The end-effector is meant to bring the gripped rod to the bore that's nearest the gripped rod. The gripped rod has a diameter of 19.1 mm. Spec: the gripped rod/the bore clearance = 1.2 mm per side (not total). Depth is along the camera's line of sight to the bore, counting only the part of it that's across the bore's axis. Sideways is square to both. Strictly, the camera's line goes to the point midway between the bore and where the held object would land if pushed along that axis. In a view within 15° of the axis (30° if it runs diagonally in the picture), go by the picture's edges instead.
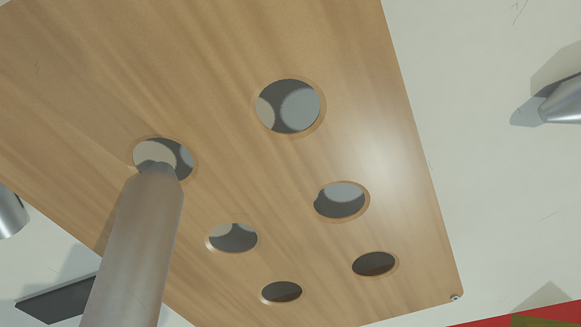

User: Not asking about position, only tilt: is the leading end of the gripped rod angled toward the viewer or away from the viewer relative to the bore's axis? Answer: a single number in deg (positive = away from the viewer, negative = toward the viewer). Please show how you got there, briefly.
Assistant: If it were straight, the gripped rod would be seen about 43° from end-on
It's seen about 53° from end-on
Its tail end leans 53 - 43 = 10° away from the viewer, so its leading end points toward the viewer
Answer: -10
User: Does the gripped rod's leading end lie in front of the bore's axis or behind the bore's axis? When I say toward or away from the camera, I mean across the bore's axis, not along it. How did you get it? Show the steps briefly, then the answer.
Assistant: Leading end at [163, 168], bore at [162, 163]
Gap along the axis ≈ 0.8 mm
Pushed straight in, it lands at [163, 166]
Its miss has a component of 3.3 px away from the viewer
Scale that way ≈ 2.05 px/mm
Offset = 3.3 / 2.05 = 1.6 mm
Answer: Behind
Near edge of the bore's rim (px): [169, 140]
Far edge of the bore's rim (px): [156, 183]
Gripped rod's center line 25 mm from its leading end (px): [146, 228]
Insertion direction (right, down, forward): [-0.06, -0.64, 0.77]
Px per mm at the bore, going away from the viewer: 2.1
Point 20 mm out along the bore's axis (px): [149, 202]
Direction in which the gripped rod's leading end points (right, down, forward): [-0.01, -0.76, 0.65]
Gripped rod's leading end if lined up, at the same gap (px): [162, 164]
